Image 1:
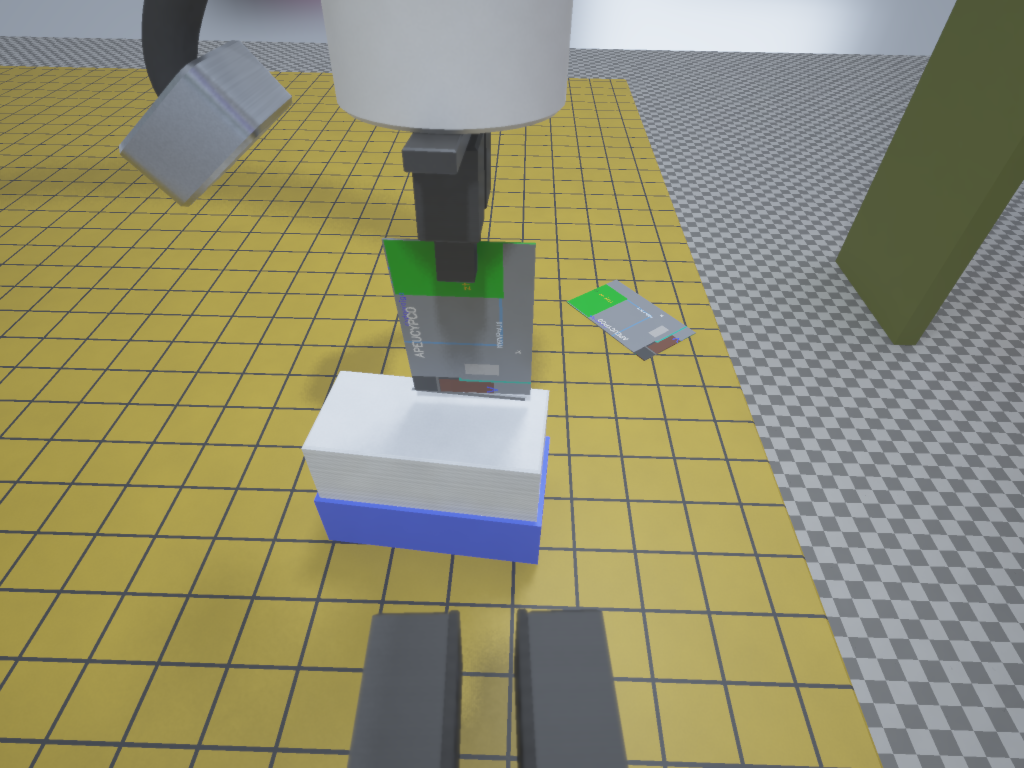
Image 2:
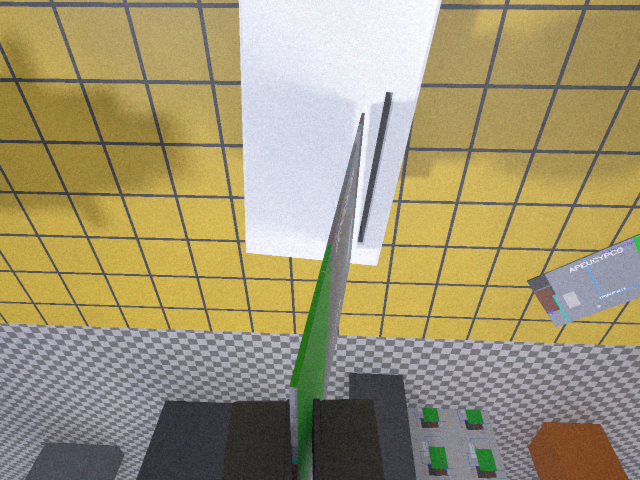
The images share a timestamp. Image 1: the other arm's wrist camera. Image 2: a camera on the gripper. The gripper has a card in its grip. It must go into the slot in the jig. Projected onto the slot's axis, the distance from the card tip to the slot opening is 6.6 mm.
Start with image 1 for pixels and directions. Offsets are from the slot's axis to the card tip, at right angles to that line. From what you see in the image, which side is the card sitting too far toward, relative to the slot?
The right

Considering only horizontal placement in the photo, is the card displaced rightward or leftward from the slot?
It's displaced rightward.

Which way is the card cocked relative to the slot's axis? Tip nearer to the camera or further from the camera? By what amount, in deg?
further, 7°

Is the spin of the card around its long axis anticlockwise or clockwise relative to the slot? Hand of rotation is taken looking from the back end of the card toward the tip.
anticlockwise

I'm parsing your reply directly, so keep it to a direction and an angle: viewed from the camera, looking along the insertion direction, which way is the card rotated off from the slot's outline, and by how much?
counterclockwise 4°

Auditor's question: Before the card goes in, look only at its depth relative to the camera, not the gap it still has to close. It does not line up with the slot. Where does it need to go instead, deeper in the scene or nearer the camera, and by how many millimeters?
Deeper in the scene, 6.0 mm

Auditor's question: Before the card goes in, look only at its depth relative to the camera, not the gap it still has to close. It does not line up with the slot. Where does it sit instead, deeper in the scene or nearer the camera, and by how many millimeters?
Nearer the camera, 6.0 mm

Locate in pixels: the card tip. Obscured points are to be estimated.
(472, 392)

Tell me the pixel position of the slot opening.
(467, 393)

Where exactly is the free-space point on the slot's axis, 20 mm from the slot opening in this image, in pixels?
(466, 362)

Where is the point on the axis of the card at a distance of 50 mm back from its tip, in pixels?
(465, 314)

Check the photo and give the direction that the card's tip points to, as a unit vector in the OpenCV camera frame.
[0.00, 0.62, 0.78]

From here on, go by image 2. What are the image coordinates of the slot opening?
(372, 177)

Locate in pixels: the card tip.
(355, 195)

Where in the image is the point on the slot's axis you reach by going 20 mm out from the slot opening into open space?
(376, 212)

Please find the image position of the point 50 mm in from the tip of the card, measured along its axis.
(331, 312)

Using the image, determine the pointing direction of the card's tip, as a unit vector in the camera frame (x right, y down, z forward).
[0.17, -0.60, 0.78]

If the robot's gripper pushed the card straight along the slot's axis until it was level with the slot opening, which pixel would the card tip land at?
(355, 185)

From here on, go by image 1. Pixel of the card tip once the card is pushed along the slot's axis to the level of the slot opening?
(473, 402)

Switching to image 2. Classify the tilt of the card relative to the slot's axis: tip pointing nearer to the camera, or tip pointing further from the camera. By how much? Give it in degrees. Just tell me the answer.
further, 2°
